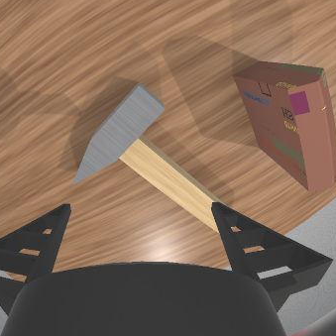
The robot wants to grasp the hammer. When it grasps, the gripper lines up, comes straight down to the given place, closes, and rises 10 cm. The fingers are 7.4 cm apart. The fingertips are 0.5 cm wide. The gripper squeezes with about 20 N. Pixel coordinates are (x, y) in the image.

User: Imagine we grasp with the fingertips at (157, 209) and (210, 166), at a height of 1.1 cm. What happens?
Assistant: It swings in the fingers, since they grip too far from its center of mass.
